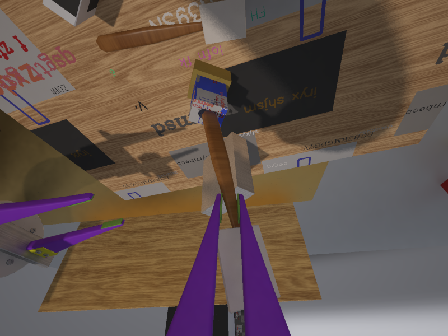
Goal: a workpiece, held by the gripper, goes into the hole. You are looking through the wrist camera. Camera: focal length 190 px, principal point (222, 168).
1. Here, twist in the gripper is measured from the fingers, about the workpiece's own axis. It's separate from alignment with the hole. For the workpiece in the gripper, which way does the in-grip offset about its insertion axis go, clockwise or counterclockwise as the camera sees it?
clockwise
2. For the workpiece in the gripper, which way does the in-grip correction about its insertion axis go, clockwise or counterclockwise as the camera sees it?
counterclockwise
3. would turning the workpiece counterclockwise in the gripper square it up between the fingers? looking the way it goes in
yes
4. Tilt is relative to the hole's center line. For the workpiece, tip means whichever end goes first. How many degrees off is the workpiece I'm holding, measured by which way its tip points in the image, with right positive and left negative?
-11°
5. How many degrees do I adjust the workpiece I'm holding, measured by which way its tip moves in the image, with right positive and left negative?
11°
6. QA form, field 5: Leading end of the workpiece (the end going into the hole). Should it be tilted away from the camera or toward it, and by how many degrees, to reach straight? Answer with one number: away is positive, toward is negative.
8°
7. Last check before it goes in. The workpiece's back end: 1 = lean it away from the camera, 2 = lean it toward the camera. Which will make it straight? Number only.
2
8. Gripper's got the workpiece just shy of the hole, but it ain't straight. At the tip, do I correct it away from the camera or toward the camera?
Away
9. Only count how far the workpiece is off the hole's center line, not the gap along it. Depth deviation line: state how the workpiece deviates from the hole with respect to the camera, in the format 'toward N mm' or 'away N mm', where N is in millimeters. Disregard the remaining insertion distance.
toward 3 mm
